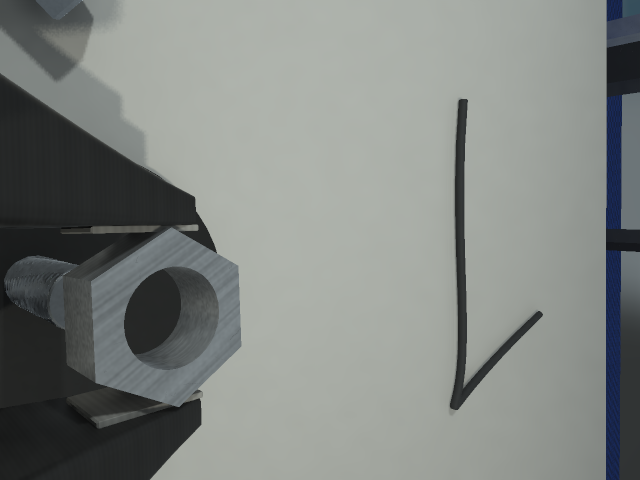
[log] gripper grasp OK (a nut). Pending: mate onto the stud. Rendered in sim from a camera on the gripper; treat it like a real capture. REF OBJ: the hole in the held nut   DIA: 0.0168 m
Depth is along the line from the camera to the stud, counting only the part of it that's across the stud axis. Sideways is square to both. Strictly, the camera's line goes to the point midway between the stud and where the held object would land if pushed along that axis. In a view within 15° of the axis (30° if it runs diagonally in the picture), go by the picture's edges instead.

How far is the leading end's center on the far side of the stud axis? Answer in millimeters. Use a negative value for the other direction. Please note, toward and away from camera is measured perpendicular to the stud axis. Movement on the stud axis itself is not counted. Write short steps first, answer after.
Leading end at [139, 308], stud at [82, 300]
Gap along the axis ≈ 34.5 mm
Pushed straight on, it lands at [73, 286]
Its miss has a component of 14.5 px towards the camera
Scale that way ≈ 4.25 px/mm
Offset = 14.5 / 4.25 = 3.4 mm
Answer: -3.4
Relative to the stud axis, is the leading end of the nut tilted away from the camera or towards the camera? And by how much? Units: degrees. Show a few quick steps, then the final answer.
If it were straight, the nut would be seen about 27° from end-on
It's seen about 25° from end-on
Its tail end leans 27 - 25 = 2° towards the camera, so its leading end points away from the camera
Answer: away, 2 deg
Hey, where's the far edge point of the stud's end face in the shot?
[110, 309]
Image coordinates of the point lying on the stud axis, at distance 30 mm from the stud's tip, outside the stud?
[139, 321]
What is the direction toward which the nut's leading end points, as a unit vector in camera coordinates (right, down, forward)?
[-0.69, 0.00, 0.72]
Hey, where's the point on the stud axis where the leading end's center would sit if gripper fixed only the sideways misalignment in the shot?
[150, 325]
